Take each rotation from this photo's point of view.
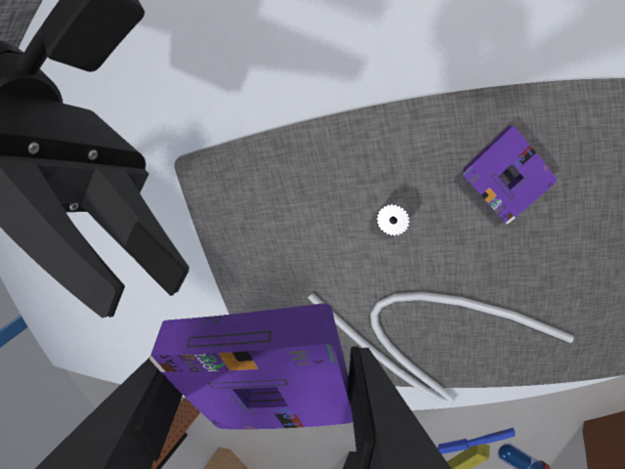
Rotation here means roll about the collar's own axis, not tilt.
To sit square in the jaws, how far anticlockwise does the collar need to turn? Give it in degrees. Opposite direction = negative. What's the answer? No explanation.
-11

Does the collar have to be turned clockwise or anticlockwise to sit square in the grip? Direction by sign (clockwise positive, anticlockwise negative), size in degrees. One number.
11
